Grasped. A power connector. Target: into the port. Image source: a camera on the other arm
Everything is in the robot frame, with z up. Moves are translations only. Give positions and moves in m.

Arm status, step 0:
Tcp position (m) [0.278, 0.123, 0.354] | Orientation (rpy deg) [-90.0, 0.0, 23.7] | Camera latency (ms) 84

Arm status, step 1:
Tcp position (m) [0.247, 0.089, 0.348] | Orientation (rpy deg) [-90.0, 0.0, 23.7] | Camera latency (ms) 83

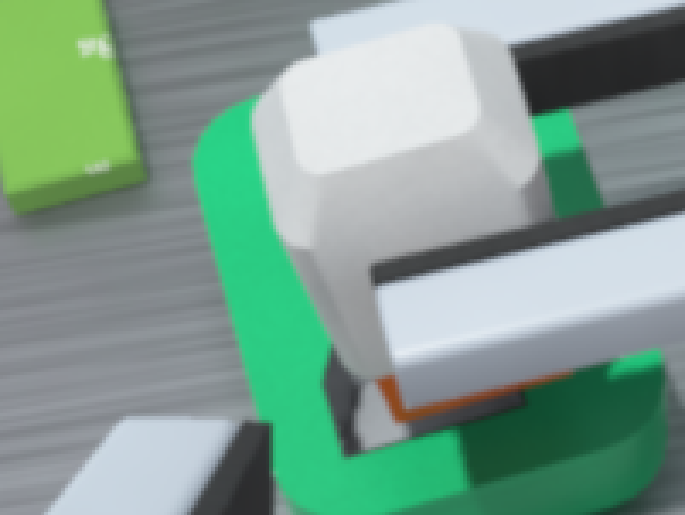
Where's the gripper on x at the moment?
0.247 m
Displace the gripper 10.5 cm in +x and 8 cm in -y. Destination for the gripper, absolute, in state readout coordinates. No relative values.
[0.352, 0.009, 0.348]
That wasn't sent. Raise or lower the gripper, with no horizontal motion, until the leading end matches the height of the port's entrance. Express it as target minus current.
[0.000, 0.000, -0.005]
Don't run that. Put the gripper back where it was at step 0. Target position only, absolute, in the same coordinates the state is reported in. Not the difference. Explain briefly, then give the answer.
Now at [0.247, 0.089, 0.348]
Move by [0.031, 0.034, 0.006]
x: 0.247 + 0.031 = 0.278
y: 0.089 + 0.034 = 0.123
z: 0.348 + 0.006 = 0.354
Answer: [0.278, 0.123, 0.354]
